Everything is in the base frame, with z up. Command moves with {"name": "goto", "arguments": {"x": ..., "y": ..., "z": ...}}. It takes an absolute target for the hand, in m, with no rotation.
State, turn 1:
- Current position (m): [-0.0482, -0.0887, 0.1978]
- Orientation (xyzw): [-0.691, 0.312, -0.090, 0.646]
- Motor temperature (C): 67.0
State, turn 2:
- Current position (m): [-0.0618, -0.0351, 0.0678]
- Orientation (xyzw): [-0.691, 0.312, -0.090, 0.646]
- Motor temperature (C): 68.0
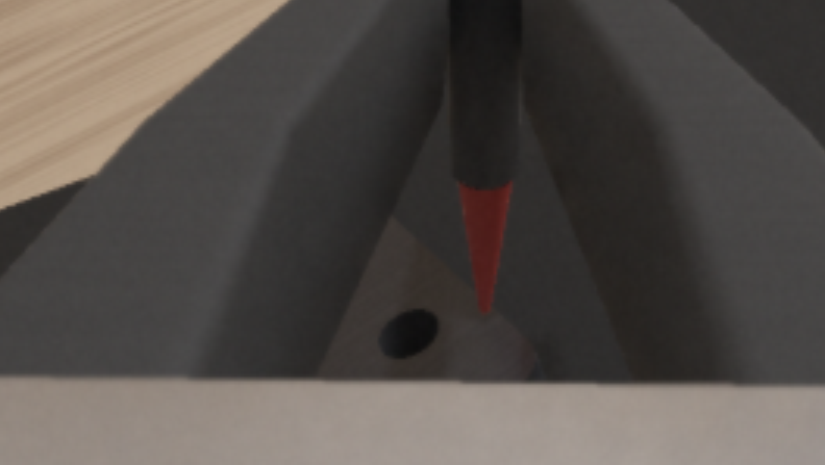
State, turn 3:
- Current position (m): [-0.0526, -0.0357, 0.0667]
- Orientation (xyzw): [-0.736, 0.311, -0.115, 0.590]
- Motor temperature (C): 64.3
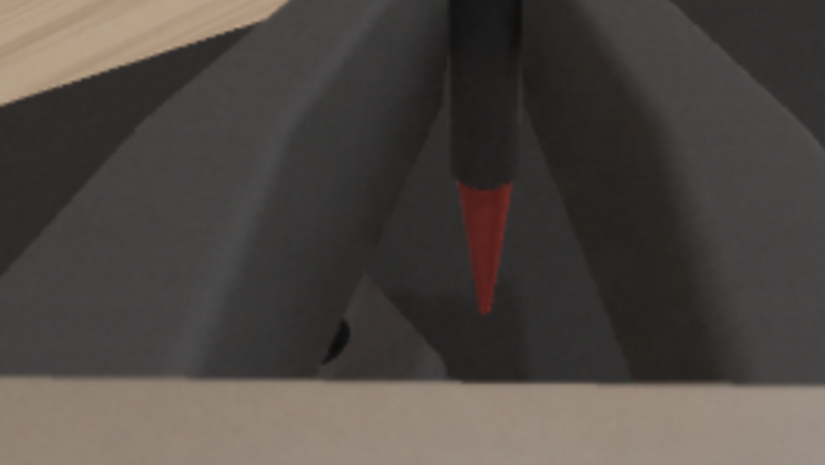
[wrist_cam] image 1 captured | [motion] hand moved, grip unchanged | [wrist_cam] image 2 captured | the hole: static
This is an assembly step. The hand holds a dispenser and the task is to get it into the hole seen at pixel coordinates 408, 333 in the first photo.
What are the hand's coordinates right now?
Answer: [-0.0526, -0.0357, 0.0667]
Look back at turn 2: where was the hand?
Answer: [-0.0618, -0.0351, 0.0678]
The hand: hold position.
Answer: {"name": "goto", "arguments": {"x": -0.0526, "y": -0.0357, "z": 0.0667}}
